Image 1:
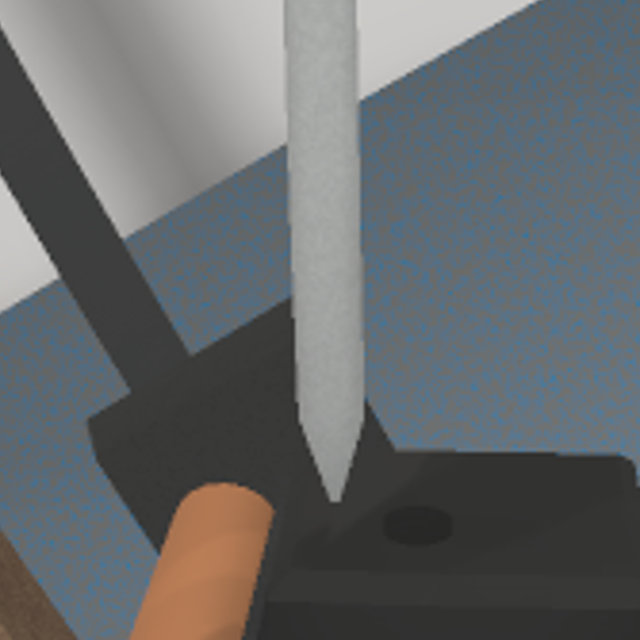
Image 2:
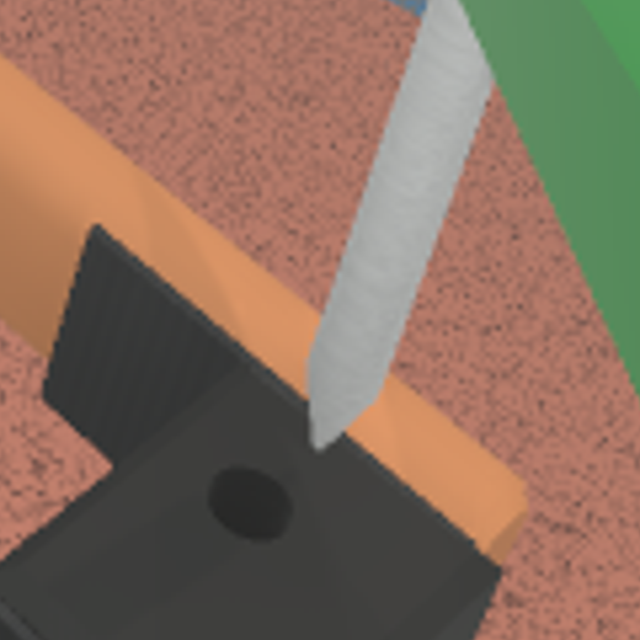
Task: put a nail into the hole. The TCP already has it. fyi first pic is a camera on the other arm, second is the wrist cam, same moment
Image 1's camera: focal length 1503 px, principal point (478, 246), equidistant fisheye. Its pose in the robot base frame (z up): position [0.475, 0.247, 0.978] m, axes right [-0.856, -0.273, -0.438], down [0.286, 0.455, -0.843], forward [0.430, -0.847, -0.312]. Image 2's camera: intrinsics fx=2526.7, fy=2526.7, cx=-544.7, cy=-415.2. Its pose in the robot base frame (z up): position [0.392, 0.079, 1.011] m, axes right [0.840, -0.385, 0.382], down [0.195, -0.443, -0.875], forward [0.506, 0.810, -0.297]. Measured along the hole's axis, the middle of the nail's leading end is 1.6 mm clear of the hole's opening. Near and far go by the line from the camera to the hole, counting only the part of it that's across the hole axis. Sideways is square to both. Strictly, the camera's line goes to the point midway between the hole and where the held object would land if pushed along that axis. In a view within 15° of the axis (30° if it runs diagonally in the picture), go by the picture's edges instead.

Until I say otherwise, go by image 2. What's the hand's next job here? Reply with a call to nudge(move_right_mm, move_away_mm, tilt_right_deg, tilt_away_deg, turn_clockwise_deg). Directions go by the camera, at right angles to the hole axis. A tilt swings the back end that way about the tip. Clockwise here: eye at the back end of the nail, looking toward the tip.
nudge(-2.8, -5.4, 0, -1, 0)
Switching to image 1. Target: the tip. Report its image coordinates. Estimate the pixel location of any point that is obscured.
(335, 500)
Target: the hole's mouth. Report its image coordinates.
(417, 525)
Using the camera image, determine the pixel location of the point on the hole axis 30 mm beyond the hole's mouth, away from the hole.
(420, 128)
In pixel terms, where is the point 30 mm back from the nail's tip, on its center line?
(322, 100)
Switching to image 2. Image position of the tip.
(318, 445)
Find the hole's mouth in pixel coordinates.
(250, 503)
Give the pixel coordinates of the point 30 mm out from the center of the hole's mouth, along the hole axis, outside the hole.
(350, 195)
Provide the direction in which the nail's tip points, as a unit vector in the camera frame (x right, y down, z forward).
[-0.02, 0.82, 0.58]
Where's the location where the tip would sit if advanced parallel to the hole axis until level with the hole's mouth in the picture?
(313, 460)
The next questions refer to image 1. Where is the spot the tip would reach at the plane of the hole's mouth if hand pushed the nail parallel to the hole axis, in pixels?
(335, 518)
